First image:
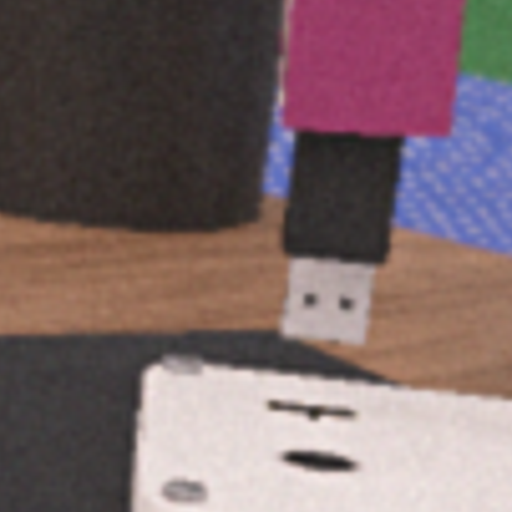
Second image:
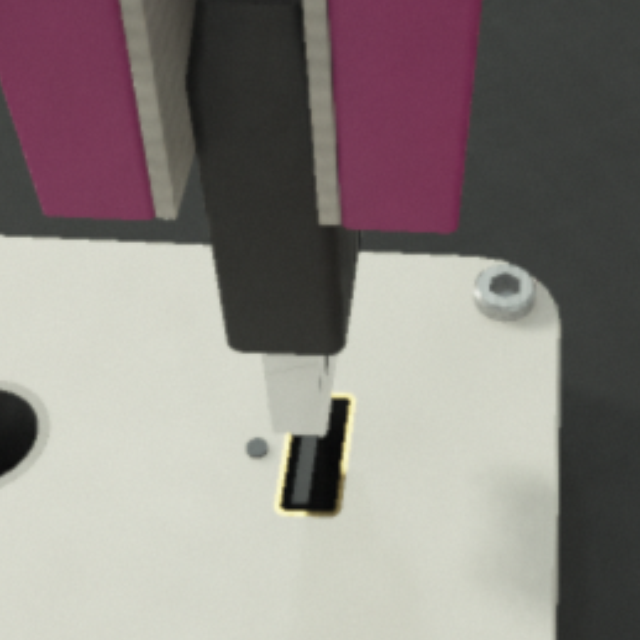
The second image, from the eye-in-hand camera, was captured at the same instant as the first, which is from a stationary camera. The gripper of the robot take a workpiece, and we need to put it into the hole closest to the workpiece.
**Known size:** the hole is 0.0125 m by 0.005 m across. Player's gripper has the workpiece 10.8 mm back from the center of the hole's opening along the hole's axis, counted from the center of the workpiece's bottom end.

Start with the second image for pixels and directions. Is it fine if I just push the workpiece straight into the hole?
Yes. It's lined up and straight, so slide it straight in.
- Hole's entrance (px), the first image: (311,409)
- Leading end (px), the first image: (322,337)
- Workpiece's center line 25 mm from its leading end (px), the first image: (345,166)
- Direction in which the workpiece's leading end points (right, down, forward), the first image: [-0.10, 0.93, 0.35]
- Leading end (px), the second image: (308,378)
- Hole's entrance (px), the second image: (316,452)
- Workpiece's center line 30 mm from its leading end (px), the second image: (279,116)
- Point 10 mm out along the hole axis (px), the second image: (308,383)
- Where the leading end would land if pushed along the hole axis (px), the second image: (316,453)
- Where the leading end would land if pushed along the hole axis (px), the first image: (312,409)
